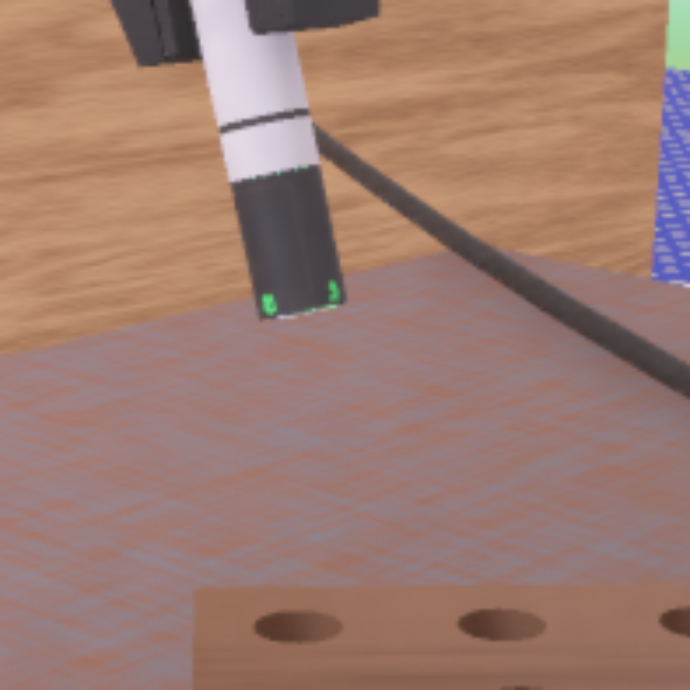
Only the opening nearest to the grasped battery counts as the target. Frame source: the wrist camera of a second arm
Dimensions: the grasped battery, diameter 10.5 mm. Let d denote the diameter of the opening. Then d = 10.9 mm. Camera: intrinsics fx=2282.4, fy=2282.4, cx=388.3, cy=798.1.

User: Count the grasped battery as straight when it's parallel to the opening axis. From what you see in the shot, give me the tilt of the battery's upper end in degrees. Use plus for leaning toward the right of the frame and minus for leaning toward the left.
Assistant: -12°

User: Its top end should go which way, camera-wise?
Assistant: Toward the camera.

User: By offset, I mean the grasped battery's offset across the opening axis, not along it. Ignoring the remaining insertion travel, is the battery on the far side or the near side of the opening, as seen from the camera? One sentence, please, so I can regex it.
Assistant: It is on the far side.

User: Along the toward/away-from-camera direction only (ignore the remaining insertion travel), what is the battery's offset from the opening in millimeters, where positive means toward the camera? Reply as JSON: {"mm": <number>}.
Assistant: {"mm": -2.1}

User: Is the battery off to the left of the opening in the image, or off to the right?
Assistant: It's off to the right.

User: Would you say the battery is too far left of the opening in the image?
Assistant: No
